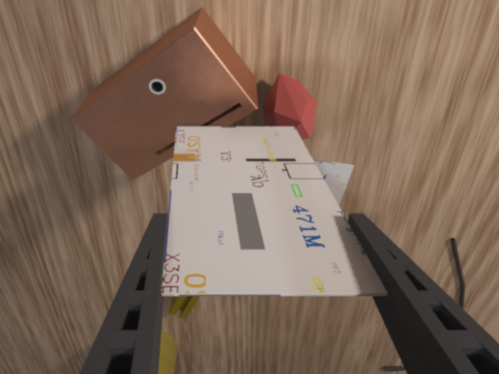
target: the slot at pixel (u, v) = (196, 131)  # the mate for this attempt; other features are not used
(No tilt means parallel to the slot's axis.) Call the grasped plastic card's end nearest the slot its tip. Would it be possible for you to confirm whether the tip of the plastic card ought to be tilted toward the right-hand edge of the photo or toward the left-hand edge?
It ought to be tilted toward the right-hand edge.

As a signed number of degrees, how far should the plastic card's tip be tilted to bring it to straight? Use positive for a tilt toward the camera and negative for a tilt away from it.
+6°

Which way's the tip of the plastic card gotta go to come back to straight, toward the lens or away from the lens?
Toward

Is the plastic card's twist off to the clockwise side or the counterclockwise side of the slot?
clockwise

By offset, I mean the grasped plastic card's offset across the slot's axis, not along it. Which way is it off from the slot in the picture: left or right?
Right

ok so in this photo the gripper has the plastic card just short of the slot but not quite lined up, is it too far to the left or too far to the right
too far to the right

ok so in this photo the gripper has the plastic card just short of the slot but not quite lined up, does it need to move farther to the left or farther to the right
farther to the left

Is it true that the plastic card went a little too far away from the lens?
No

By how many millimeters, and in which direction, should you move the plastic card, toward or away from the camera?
15.7 mm away from the camera

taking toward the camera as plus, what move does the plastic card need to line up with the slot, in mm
-15.7 mm
